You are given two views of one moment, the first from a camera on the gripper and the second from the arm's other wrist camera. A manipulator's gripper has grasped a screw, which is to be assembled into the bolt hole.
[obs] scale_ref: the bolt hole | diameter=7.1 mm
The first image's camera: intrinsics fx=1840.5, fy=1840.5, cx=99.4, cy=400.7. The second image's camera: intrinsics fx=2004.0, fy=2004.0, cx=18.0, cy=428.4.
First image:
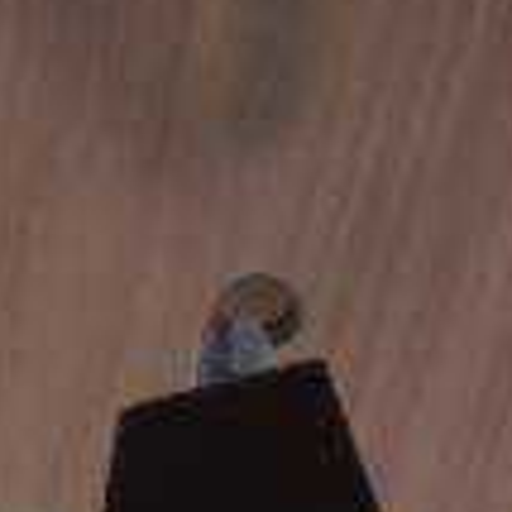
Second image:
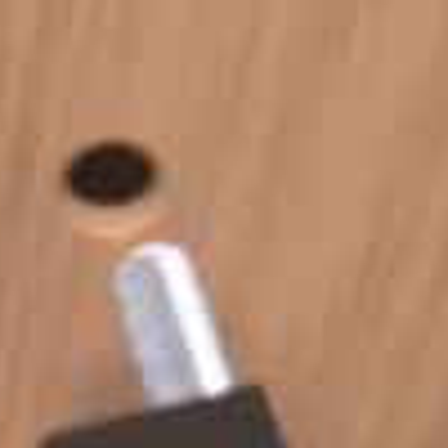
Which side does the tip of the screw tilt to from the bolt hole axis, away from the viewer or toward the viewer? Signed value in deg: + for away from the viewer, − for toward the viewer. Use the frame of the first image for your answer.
8

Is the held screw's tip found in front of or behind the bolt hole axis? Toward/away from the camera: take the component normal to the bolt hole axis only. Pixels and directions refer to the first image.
in front

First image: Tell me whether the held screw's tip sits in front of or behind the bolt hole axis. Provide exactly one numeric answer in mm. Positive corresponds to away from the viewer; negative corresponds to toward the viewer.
-2.7
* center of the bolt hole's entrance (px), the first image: (256, 312)
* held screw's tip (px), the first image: (233, 345)
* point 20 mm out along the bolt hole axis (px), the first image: (277, 457)
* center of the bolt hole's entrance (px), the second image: (111, 189)
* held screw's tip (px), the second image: (154, 274)
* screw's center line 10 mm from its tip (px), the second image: (182, 366)
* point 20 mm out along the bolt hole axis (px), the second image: (128, 339)
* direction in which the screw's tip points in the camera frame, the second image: [-0.14, -0.69, 0.71]
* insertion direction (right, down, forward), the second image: [-0.02, -0.60, 0.80]
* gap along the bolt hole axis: 8.3 mm
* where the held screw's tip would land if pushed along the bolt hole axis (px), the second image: (146, 216)
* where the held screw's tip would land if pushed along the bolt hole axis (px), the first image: (226, 289)

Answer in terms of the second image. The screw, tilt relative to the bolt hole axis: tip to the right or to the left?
left

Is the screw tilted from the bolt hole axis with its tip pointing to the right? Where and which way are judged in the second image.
no
